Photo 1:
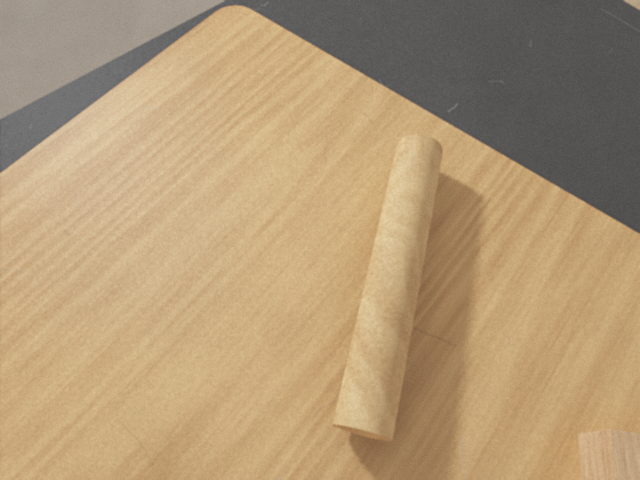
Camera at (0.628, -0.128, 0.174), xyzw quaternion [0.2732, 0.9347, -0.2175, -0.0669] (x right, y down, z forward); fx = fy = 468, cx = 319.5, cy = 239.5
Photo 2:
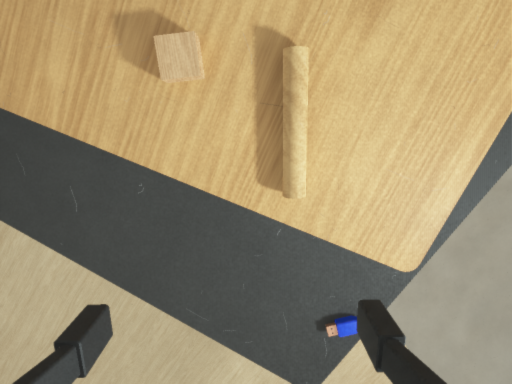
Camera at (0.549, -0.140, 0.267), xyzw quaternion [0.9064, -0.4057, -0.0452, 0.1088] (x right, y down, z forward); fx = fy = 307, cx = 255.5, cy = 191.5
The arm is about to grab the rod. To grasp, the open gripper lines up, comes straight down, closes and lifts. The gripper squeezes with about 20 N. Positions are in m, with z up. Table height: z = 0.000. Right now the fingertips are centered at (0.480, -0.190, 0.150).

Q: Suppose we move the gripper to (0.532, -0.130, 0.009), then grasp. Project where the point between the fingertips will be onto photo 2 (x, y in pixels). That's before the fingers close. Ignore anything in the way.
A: (231, 125)

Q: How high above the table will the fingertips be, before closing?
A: 0.009 m

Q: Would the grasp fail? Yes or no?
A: Yes

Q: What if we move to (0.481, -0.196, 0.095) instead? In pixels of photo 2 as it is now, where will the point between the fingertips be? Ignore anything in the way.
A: (248, 265)

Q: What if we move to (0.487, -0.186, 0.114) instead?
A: (241, 263)

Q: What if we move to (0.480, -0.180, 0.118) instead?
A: (224, 269)

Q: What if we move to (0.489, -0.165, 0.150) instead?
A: (203, 268)
